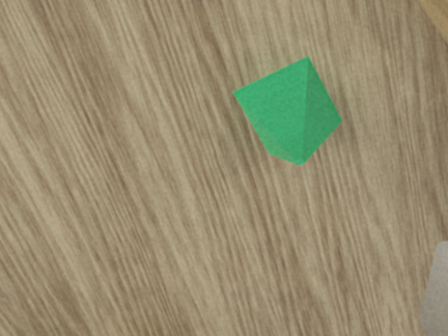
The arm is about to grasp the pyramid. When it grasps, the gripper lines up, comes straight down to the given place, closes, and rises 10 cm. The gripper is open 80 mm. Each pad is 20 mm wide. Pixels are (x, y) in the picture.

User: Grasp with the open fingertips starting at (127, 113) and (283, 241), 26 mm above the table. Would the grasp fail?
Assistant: Yes
